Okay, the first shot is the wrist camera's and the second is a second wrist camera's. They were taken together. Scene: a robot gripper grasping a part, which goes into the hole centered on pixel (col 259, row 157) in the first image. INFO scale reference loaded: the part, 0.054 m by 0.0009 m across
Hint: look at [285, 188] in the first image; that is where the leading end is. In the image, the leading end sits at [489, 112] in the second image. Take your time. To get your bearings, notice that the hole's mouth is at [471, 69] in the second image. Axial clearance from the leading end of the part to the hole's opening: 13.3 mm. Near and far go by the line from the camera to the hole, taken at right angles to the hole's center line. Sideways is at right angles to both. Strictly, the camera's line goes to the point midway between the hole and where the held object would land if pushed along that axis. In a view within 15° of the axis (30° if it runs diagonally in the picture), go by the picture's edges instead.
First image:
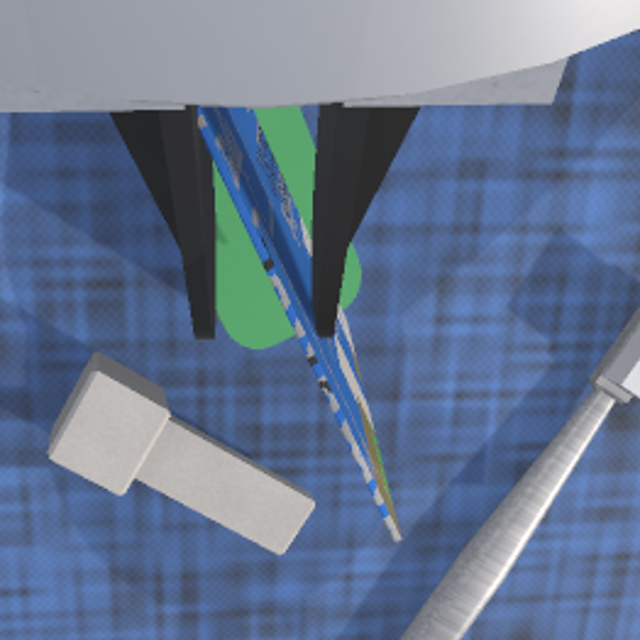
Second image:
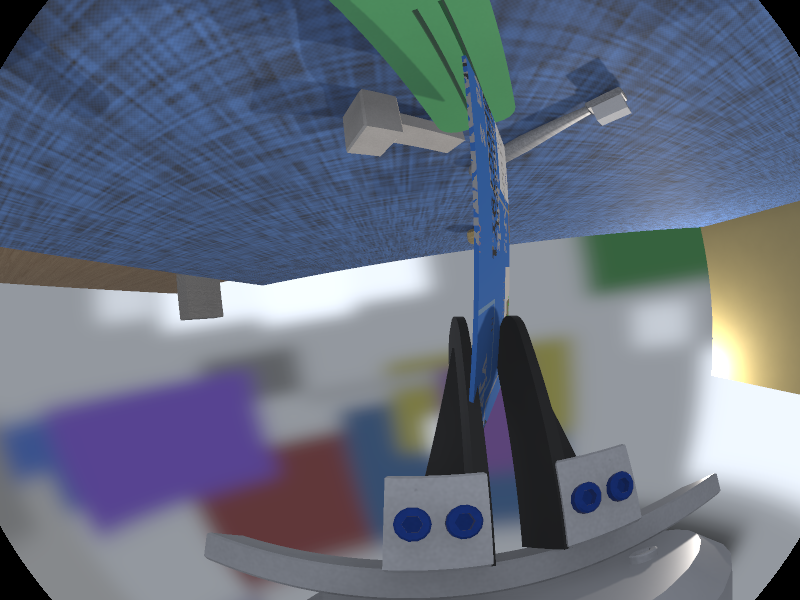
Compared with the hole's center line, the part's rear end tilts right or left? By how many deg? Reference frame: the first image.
Left, 9 degrees
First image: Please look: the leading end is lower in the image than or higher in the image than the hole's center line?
Lower
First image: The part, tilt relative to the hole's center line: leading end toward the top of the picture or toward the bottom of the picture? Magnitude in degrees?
Up, 8 degrees
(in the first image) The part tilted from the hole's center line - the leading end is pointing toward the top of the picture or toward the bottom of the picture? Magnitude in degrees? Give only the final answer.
Up, 8 degrees
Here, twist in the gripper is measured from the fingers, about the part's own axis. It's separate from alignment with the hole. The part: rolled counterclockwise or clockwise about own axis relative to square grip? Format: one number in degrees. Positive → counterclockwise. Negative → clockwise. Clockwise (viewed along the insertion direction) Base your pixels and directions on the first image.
26
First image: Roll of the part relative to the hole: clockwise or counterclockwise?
Counterclockwise
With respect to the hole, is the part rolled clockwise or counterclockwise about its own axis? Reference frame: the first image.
Counterclockwise
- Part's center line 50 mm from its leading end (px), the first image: [292, 254]
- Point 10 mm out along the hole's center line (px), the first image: [268, 157]
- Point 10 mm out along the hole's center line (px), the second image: [481, 93]
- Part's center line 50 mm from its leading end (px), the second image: [497, 288]
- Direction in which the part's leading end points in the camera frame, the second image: [-0.01, -0.99, -0.11]
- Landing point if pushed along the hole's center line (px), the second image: [477, 80]
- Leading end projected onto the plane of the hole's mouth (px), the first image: [273, 186]
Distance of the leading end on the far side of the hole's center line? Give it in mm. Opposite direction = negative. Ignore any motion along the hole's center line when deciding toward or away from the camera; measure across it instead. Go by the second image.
5.7
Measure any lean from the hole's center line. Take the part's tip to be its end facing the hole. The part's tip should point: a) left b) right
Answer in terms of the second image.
a
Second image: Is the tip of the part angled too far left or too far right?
Too far right
